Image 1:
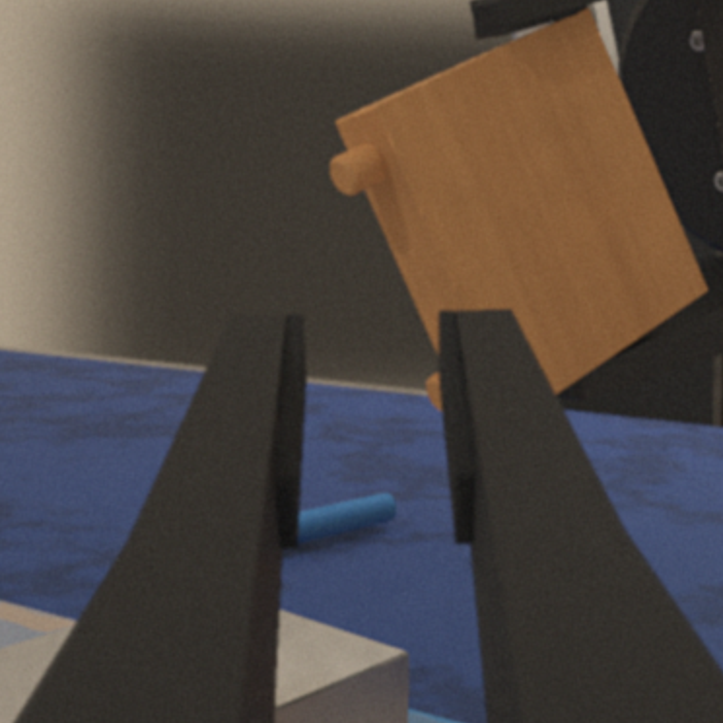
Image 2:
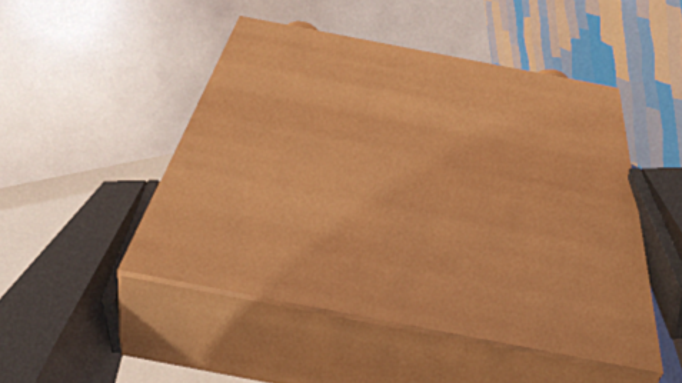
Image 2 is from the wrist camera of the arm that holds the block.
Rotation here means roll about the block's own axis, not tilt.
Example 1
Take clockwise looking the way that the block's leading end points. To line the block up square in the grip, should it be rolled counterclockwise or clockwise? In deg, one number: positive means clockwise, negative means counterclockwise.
-10

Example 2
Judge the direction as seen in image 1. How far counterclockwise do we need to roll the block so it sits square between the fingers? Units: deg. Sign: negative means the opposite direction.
-10

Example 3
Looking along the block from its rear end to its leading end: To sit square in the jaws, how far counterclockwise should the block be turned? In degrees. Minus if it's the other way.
+10

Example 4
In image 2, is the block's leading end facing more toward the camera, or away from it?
away

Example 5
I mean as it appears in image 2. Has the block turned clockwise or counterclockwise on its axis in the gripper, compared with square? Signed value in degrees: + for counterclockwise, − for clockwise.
-10
